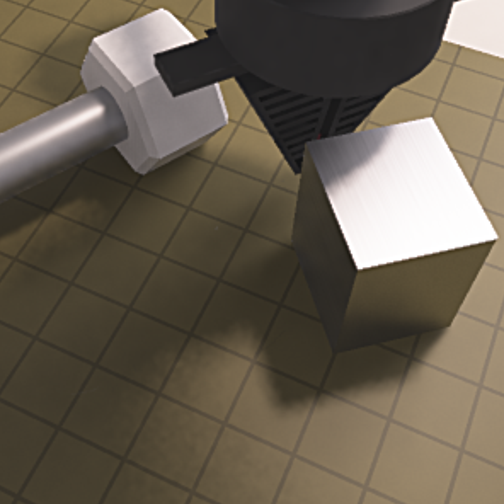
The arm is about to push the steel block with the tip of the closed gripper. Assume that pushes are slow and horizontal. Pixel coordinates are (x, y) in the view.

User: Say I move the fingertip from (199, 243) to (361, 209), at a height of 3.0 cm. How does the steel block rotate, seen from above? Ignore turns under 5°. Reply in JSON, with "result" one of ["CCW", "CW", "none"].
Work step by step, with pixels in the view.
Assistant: In the view, it goes mostly right.
The center of mass is at (381, 238).
The push's line passes above the center of mass.
Pushing right, above the center of mass, turns it clockwise.
Answer: {"result": "CW"}
